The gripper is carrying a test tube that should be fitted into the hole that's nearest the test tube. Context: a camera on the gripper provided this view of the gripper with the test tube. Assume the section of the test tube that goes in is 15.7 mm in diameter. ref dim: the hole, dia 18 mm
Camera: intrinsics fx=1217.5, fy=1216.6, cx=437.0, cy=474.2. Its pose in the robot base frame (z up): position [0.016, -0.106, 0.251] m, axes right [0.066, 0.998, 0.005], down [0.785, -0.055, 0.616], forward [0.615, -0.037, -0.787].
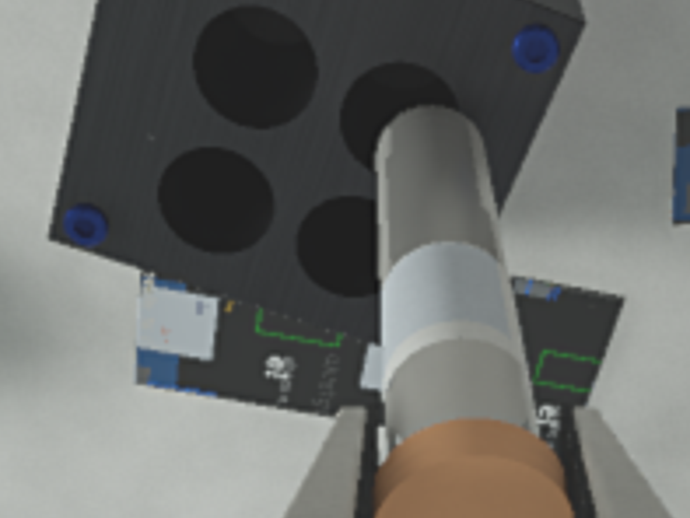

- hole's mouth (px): (400, 122)
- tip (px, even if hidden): (430, 154)
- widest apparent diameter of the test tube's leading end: 96 px
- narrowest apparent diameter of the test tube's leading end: 90 px
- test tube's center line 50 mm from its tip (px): (451, 339)
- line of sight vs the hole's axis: 22°
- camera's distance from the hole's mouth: 18.7 cm
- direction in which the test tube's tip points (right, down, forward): [-0.05, -0.63, 0.78]
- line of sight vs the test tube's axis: 24°
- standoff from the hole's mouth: 4.4 mm
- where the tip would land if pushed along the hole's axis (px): (430, 142)
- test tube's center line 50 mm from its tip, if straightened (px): (430, 333)

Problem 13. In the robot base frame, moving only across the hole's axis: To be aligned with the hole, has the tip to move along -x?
yes

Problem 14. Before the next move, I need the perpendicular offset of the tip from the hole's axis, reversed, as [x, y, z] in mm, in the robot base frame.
[-3.5, -4.2, 0.0]

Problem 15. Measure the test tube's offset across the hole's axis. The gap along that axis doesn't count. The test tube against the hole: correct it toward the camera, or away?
toward the camera

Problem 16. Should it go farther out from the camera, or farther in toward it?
Farther in toward the camera, 3.0 mm.

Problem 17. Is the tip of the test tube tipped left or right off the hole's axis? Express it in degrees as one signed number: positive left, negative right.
3

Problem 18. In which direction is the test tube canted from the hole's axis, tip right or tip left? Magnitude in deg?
left, 3°

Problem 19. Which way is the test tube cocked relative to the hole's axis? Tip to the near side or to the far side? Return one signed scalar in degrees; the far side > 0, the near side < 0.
-1

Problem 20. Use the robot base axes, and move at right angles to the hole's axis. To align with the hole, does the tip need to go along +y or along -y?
-y

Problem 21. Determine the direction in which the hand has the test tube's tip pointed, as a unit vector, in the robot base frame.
[-0.02, -0.05, -1.00]

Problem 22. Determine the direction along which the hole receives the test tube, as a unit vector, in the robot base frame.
[0.00, 0.00, -1.00]
